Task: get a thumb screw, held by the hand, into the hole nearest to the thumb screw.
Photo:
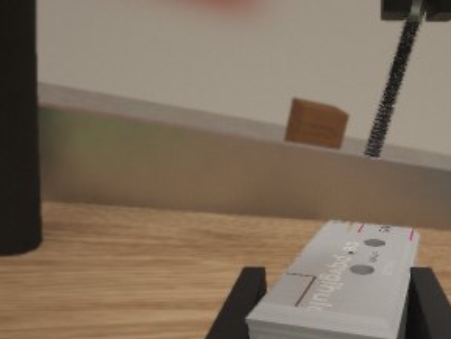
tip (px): [371, 156]
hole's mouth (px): [374, 242]
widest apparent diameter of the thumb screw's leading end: 18 px
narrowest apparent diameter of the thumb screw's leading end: 3 px
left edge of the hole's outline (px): [363, 242]
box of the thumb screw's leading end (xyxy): [362, 153, 379, 159]
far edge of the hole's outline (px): [374, 239]
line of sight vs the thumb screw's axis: 79 deg
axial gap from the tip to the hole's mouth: 20.1 mm
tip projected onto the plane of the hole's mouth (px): [366, 242]
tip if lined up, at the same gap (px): [379, 156]
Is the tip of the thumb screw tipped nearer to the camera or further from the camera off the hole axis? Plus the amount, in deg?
1 deg further
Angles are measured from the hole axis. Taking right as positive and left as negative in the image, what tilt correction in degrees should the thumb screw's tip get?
14°
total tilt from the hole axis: 14 deg
